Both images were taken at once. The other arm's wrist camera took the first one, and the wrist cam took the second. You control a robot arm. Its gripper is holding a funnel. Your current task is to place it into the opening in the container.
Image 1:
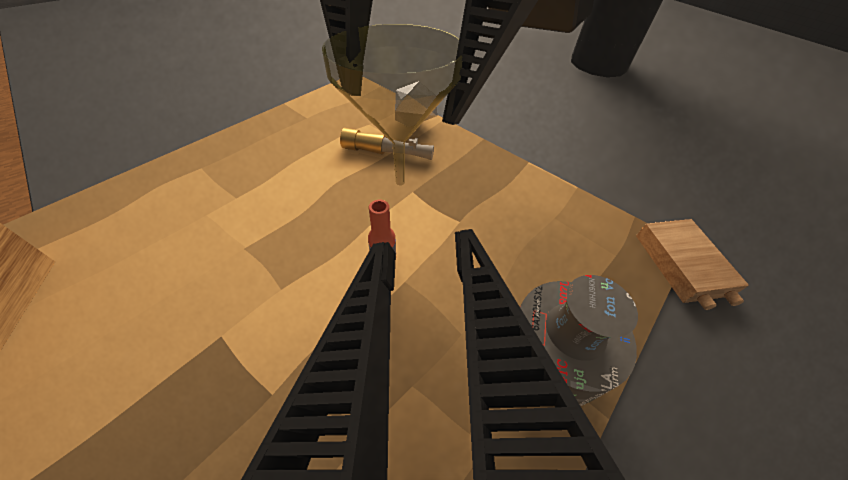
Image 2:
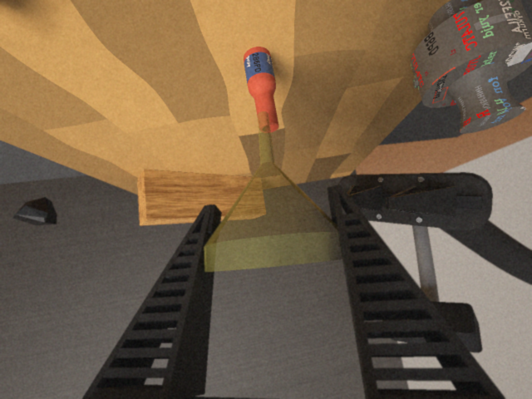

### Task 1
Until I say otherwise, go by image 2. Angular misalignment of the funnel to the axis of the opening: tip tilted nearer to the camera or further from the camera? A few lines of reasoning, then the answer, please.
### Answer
If it were straight, the funnel would be seen about 60° from end-on
It's seen about 57° from end-on
Its rear end leans 60 - 57 = 3° nearer to the camera, so its tip points further from the camera
Answer: further
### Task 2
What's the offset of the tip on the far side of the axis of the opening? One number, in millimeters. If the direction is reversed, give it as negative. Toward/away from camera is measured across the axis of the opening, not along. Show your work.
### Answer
Image 2: tip at (262, 114), opening at (269, 128)
Image 1: tip at (400, 182), opening at (379, 206)
Let g be the gap along the axis, d the offset away from image 2's camera, and s the offset to the right in image 2
s ≈ -2.2 mm
In image 2 it looks -7.4 mm out along the axis: 0.89 g + 0.46 d = -7.4
In image 1 it looks 13.3 mm out along the axis: 0.7 g - 0.49 d - 0.53 s = 13.3
Solving: g = 2.6 mm, d = -21.1 mm
Answer: -21.1
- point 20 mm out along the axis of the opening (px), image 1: (376, 179)
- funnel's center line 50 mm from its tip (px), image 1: (396, 101)
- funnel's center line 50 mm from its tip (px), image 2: (271, 209)
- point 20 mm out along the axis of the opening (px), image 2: (274, 159)
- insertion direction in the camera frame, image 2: [-0.16, -0.97, 0.21]
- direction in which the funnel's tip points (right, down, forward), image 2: [-0.09, -0.97, 0.24]
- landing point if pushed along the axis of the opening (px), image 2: (262, 109)
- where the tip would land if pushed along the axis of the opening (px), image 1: (400, 185)
